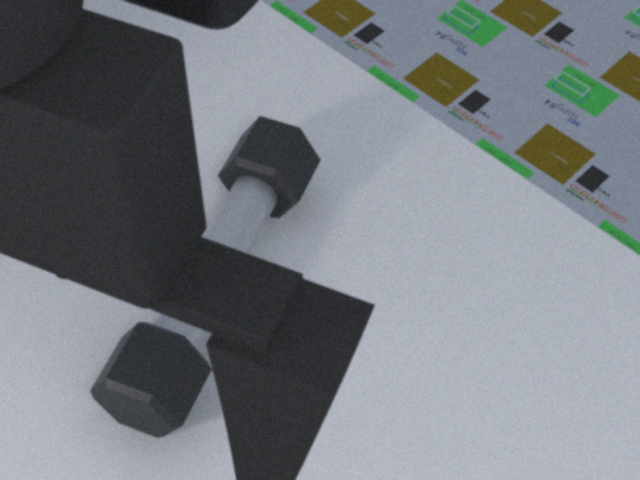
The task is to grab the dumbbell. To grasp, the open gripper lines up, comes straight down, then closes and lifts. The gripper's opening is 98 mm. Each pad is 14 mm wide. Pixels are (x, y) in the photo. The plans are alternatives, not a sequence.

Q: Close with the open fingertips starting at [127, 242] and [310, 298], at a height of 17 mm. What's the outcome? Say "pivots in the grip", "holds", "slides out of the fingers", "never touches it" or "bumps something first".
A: holds

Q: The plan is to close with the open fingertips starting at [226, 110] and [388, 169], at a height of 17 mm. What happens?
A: The fingers miss it, and close on air.

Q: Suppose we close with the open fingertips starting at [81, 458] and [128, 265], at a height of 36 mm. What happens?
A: It slips out as the fingers close.

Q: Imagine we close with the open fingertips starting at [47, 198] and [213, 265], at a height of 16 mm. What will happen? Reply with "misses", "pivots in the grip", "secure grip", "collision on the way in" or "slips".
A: collision on the way in

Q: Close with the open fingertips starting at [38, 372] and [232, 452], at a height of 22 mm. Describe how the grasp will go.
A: It slips out of the fingers as they lift.
